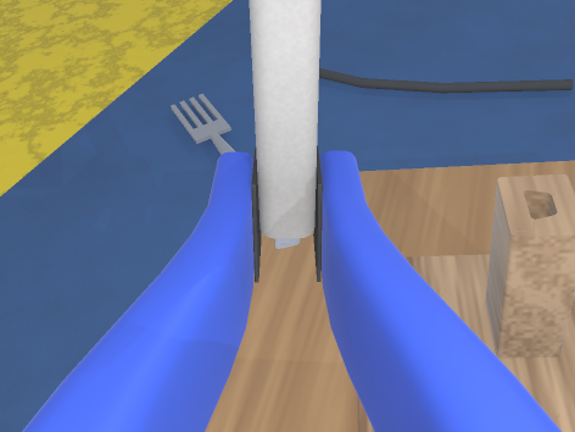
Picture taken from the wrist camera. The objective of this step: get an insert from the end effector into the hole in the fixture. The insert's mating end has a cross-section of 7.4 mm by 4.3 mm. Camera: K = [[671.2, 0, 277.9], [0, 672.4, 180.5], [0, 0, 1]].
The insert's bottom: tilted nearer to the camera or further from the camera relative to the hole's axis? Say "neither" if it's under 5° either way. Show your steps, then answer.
Bottom at [287, 234]
30 mm back along its center line: [285, 89]
If it were straight, that would be at [261, 88]
The difference has a component of 0.4 px nearer to the camera
At about 3.93 px/mm, that's 0.4 / 3.93 = 0.1 mm
Its top leans asin(0.1 / 30) = 0° that way
Answer: neither

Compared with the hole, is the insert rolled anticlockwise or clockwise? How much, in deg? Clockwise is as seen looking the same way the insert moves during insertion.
anticlockwise, 4°

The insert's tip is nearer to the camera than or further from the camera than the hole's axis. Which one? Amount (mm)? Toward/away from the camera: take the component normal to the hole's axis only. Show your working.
Bottom at [287, 234], hole at [540, 204]
Gap along the axis ≈ 5.0 mm
Pushed straight in, it lands at [290, 253]
Its miss has a component of 52.8 px nearer to the camera
Scale that way ≈ 3.91 px/mm
Offset = 52.8 / 3.91 = 13.5 mm
Answer: nearer, 13.5 mm

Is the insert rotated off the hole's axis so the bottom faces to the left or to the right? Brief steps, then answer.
Bottom at [287, 234]
30 mm back along its center line: [285, 89]
If it were straight, that would be at [261, 88]
The difference has a component of 23.9 px to the right
At about 6.72 px/mm, that's 23.9 / 6.72 = 3.6 mm
Its top leans asin(3.6 / 30) = 7° that way, so its bottom points to the left
Answer: left

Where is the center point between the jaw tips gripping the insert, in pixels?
[287, 192]

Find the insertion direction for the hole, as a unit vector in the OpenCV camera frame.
[0.13, 0.76, 0.64]

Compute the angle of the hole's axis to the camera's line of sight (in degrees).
48°

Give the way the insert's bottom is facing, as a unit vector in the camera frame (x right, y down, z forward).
[0.02, 0.75, 0.66]
